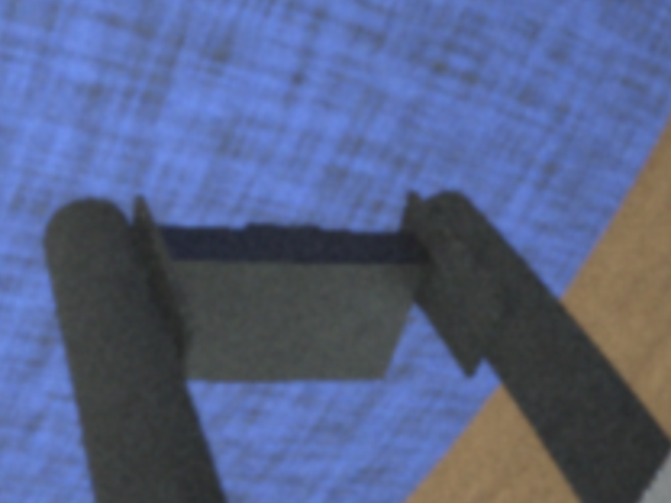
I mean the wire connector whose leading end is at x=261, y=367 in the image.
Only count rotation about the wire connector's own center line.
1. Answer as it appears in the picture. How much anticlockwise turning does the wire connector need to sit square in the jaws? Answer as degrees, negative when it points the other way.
6
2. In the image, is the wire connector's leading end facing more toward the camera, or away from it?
Away
